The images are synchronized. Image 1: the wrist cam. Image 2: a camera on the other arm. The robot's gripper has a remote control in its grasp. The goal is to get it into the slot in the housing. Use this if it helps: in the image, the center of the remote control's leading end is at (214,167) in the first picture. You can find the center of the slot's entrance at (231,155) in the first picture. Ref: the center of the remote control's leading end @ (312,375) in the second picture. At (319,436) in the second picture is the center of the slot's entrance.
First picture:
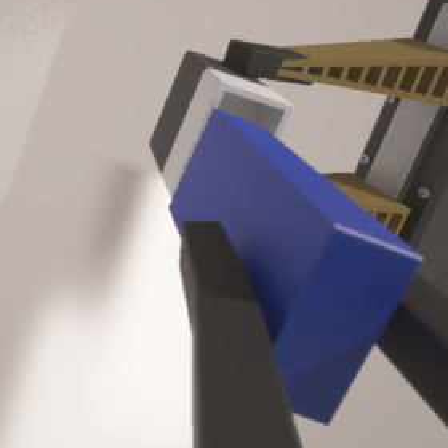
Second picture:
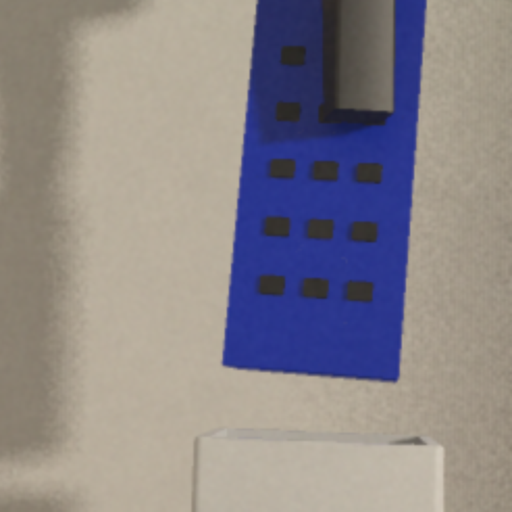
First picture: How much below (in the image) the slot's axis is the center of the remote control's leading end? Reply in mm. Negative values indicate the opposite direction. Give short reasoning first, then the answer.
Tip at (214,167), slot at (231,155)
Gap along the axis ≈ 11.9 mm
Pushed straight in, it lands at (205,152)
Its miss has a component of 2.0 px up in the image
Scale that way ≈ 2.8 px/mm
Offset = 2.0 / 2.8 = 0.7 mm
Answer: -0.7

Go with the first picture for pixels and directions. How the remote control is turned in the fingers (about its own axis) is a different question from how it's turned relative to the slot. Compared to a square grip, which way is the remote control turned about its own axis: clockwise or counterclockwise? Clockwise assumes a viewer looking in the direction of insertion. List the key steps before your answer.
Across its tip, its midline runs from (191,214) to (237,117)
Square in the fingers, that would run from (211,218) to (217,114)
So it's rolled about 21° clockwise
Answer: clockwise

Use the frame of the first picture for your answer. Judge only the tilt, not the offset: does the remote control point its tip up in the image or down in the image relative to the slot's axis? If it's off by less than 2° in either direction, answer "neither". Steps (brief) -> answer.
Tip at (214,167)
50 mm back along its center line: (270,244)
If it were straight, that would be at (271,256)
The difference has a component of 11.9 px up in the image
At about 3.97 px/mm, that's 11.9 / 3.97 = 3.0 mm
Its rear end leans asin(3.0 / 50) = 3° that way, so its tip points down in the image
Answer: down

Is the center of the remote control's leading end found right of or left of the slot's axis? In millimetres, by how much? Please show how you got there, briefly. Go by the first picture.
Tip at (214,167), slot at (231,155)
Gap along the axis ≈ 11.9 mm
Pushed straight in, it lands at (205,152)
Its miss has a component of 26.5 px left
Scale that way ≈ 2.99 px/mm
Offset = 26.5 / 2.99 = 8.9 mm
Answer: left, 8.9 mm

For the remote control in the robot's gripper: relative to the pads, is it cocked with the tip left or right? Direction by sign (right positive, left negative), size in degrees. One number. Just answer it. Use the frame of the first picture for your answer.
1

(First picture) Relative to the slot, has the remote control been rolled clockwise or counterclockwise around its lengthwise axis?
clockwise
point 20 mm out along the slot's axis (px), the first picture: (250,180)
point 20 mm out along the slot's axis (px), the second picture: (322,334)
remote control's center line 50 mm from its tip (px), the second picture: (332,141)
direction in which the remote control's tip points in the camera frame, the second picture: [-0.09, 0.99, -0.10]
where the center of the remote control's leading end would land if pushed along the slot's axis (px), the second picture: (310,432)
